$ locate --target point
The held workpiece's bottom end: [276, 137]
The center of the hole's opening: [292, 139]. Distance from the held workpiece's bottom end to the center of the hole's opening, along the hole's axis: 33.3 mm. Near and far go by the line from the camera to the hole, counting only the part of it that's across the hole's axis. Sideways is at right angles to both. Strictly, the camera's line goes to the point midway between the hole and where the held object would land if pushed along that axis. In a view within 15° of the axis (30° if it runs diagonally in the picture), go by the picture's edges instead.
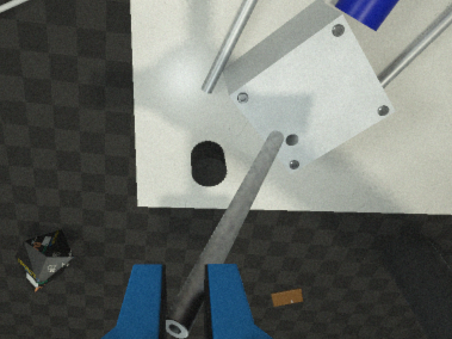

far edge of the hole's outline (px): [294, 145]
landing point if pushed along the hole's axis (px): [264, 109]

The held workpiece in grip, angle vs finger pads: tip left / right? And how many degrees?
25° right

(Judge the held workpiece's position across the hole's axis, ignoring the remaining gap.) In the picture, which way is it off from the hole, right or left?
left

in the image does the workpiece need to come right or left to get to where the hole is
right
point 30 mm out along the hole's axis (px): [305, 167]
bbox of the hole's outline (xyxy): [285, 134, 298, 145]

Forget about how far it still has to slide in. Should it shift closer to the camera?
No
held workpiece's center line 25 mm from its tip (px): [263, 162]

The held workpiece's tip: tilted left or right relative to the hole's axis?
right
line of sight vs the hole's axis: 33°
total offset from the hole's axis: 27.4 mm
